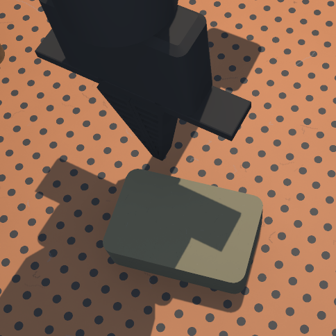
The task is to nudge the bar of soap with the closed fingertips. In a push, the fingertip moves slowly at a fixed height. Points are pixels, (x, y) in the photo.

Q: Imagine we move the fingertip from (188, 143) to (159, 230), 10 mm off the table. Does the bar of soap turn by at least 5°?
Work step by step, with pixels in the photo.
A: In the photo, it goes mostly down.
The center of mass is at (185, 230).
The push's line passes left of the center of mass.
Pushing down, left of the center of mass, turns it counterclockwise.
Answer: Yes.
